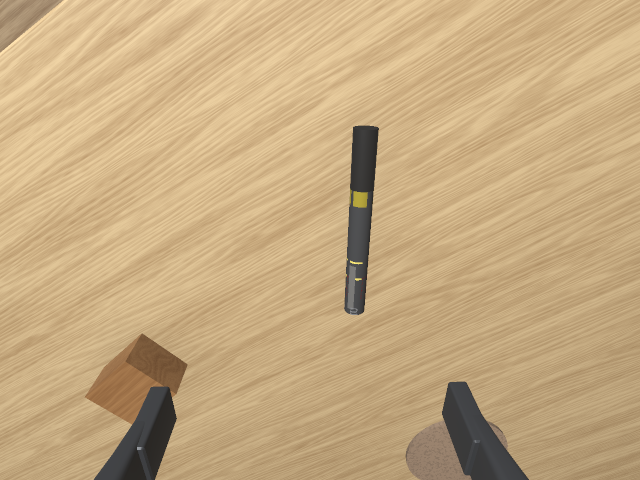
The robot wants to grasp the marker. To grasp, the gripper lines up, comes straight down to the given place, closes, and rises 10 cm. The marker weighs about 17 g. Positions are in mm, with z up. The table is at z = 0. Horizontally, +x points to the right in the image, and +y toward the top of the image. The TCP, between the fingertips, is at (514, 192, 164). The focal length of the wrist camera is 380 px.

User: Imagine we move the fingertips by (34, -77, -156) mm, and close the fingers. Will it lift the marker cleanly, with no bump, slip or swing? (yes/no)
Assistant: yes

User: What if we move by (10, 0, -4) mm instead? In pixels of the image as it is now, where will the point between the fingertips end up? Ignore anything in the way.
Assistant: (340, 389)

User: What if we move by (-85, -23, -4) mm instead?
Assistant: (74, 442)

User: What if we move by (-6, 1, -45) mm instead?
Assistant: (296, 313)

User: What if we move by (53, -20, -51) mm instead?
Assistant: (421, 339)

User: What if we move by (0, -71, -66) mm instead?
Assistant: (311, 393)

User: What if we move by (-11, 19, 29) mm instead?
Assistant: (262, 445)

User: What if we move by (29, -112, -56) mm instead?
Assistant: (360, 454)

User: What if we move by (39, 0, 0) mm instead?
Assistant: (427, 397)
